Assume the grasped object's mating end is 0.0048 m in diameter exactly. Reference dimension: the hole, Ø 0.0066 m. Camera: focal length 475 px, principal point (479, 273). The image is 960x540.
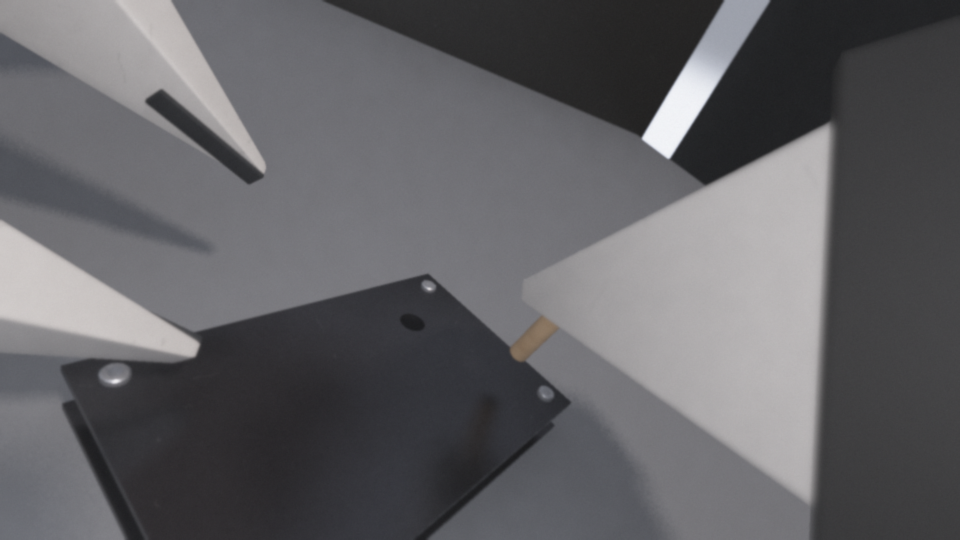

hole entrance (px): (412, 322)
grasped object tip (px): (518, 352)
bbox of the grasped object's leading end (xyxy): [510, 344, 527, 361]
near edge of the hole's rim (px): (407, 328)
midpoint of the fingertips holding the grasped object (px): (547, 292)
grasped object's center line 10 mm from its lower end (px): (541, 330)
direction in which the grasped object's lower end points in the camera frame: [-0.45, 0.60, 0.66]
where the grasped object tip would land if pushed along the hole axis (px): (503, 377)
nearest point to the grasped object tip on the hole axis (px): (423, 296)
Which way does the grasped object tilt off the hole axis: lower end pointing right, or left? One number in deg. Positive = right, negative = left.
-8.2
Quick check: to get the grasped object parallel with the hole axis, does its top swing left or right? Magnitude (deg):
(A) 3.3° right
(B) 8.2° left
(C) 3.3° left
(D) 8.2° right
B
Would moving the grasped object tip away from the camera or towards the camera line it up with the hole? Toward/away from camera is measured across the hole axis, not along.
away
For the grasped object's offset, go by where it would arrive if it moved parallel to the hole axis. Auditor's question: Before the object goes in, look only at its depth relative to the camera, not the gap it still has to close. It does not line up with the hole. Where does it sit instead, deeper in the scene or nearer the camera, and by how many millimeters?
Nearer the camera, 2.7 mm
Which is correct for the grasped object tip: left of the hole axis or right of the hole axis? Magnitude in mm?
right, 26.6 mm
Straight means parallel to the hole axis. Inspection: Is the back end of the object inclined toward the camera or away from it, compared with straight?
The back end is inclined 13.2° toward the camera.
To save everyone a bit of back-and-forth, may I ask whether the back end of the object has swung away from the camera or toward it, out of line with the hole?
Toward
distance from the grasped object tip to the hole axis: 26.8 mm
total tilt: 15.5°
